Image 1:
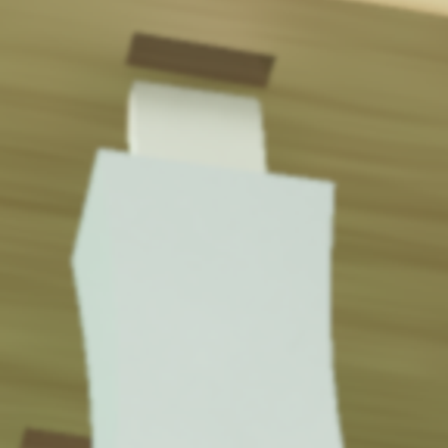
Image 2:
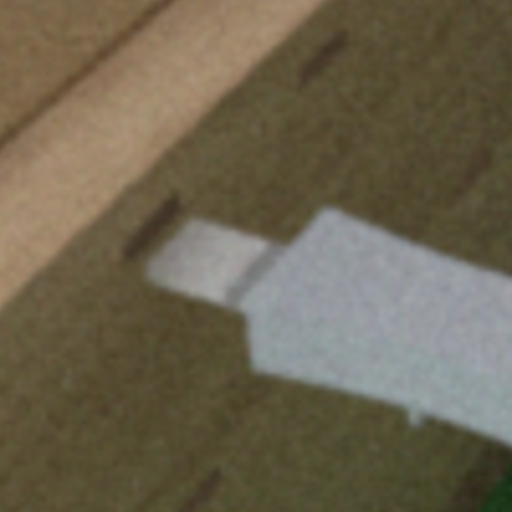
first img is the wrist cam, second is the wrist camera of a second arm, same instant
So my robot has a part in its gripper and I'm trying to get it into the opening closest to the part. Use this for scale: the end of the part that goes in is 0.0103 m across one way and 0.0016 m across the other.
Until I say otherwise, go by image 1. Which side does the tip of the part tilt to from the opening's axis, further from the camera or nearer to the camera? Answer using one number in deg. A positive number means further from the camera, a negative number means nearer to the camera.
-1

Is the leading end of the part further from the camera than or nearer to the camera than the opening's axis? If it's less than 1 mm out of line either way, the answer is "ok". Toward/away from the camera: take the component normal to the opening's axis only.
Further

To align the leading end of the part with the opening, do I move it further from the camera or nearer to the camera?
Nearer

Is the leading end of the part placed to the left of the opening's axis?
Yes

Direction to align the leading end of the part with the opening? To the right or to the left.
Right

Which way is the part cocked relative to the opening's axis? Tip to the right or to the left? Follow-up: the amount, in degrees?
Right, 2°
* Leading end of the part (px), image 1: (194, 98)
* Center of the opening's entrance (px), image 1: (200, 60)
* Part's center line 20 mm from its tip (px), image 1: (202, 257)
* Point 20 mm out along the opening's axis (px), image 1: (216, 210)
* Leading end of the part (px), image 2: (169, 248)
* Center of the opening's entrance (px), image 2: (152, 227)
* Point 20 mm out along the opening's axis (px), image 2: (306, 270)
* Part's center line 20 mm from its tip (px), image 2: (322, 297)
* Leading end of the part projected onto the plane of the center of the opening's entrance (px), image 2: (154, 244)
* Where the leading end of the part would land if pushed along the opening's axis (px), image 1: (192, 84)

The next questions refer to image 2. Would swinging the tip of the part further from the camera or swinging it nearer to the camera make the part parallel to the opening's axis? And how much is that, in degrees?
Further, 1°

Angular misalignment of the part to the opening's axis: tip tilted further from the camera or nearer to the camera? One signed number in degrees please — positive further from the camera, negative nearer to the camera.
-1

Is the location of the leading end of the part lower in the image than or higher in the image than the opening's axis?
Lower

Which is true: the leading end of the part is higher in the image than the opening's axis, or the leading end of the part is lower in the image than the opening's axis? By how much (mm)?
Lower, 1.7 mm
